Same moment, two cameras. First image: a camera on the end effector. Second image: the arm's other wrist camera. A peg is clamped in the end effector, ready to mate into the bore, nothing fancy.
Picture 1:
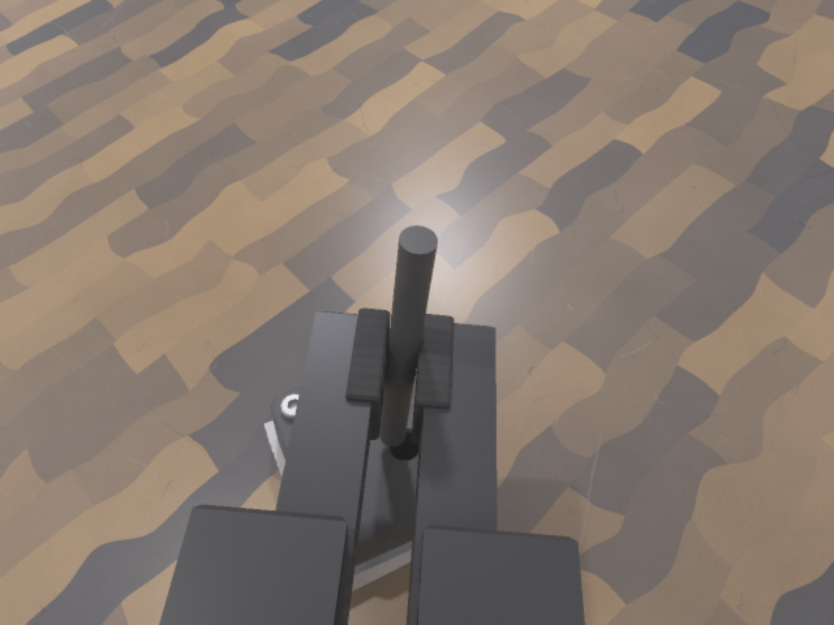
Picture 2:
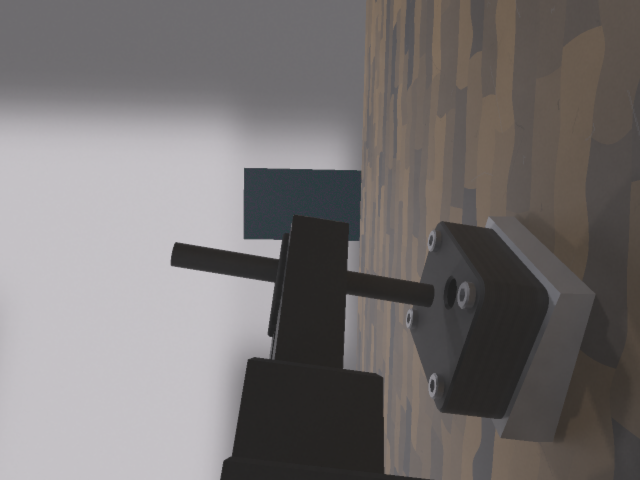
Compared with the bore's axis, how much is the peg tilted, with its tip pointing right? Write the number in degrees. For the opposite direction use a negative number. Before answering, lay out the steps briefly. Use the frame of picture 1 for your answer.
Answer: Tip at [392, 434]
50 mm back along its center line: [410, 300]
If it were straight, that would be at [401, 301]
The difference has a component of 8.9 px right
At about 5.92 px/mm, that's 8.9 / 5.92 = 1.5 mm
Its back end leans asin(1.5 / 50) = 2° that way, so its tip points left
Answer: -2

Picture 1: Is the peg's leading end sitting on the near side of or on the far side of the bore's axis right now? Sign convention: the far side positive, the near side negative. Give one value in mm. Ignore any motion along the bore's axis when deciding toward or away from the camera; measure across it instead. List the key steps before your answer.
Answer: Picture 1: tip at [392, 434], bore at [405, 444]
Picture 2: tip at [430, 295], bore at [450, 292]
Let g be the gap along the axis, d the offset away from picture 1's camera, and s the offset to the right in picture 1
s ≈ -3.1 mm
In picture 1 it looks 1.9 mm out along the axis: 0.43 g + 0.9 d + 0.02 s = 1.9
In picture 2 it looks 4.8 mm out along the axis: 0.94 g + 0.2 d - 0.29 s = 4.8
Solving: g = 4.1 mm, d = 0.2 mm
Answer: 0.2

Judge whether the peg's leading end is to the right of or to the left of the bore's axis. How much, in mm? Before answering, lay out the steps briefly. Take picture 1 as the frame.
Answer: Tip at [392, 434], bore at [405, 444]
Gap along the axis ≈ 4.1 mm
Pushed straight in, it lands at [391, 442]
Its miss has a component of 13.3 px left
Scale that way ≈ 4.27 px/mm
Offset = 13.3 / 4.27 = 3.1 mm
Answer: Left, 3.1 mm
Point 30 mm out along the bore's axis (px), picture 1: [411, 378]
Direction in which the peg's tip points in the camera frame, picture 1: [-0.09, 0.60, 0.79]
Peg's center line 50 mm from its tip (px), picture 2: [235, 264]
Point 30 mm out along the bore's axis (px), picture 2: [333, 276]
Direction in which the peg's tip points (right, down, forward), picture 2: [0.98, 0.17, 0.12]
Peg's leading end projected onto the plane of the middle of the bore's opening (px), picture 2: [445, 298]
